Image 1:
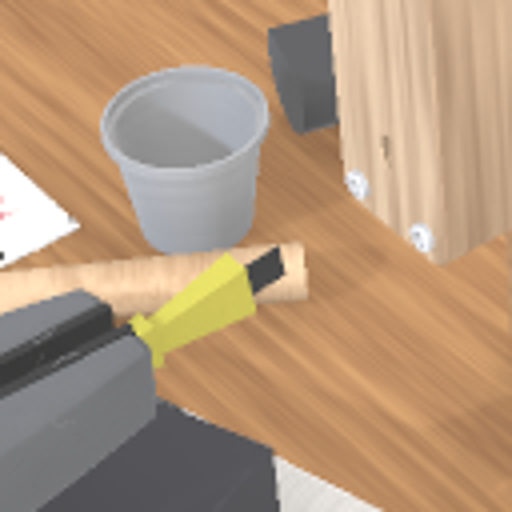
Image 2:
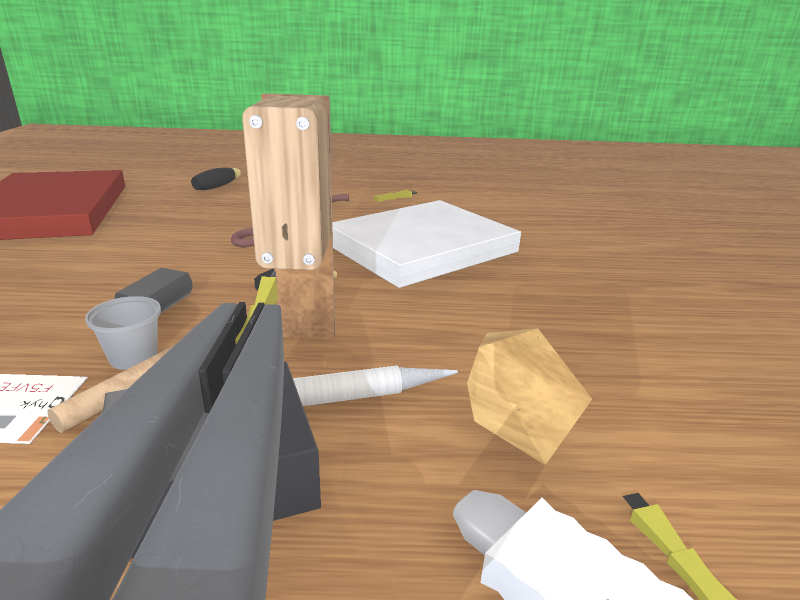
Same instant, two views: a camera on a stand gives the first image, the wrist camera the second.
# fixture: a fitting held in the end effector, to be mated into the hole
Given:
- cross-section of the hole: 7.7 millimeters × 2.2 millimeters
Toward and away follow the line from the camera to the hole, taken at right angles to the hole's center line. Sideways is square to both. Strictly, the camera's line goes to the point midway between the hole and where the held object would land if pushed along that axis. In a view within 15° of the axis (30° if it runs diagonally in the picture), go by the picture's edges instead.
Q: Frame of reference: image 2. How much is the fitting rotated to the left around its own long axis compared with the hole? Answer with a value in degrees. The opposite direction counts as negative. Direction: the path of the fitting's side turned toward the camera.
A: 0
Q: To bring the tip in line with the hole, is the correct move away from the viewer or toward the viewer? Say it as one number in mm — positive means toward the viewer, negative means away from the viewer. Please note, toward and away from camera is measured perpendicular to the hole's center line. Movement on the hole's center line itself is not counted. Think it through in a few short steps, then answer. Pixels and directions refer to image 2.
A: Image 2: tip at (274, 277), hole at (284, 232)
Image 1: tip at (280, 258), hole at (385, 152)
Let g be the gap along the axis, d the offset away from image 2's camera, and s the offset to the right in image 2
s ≈ 4.9 mm
In image 2 it looks 17.6 mm out along the axis: 0.4 g + 0.92 d - 0.02 s = 17.6
In image 1 it looks 23.7 mm out along the axis: 0.9 g + 0.42 d - 0.13 s = 23.7
Solving: g = 22.7 mm, d = 9.4 mm
Answer: 9.4
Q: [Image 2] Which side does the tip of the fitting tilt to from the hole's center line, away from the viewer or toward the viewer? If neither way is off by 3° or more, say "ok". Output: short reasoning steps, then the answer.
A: Tip at (274, 277)
10 mm back along its center line: (268, 291)
If it were straight, that would be at (269, 288)
The difference has a component of 2.7 px away from the viewer
At about 2.28 px/mm, that's 2.7 / 2.28 = 1.2 mm
Its back end leans asin(1.2 / 10) = 7° that way, so its tip points toward the viewer
Answer: Toward
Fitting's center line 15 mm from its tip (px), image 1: (206, 304)
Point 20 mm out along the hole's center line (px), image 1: (289, 202)
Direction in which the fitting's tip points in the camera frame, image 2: [0.05, -0.57, 0.82]
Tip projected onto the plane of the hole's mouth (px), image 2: (285, 255)
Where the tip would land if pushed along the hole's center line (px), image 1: (388, 200)
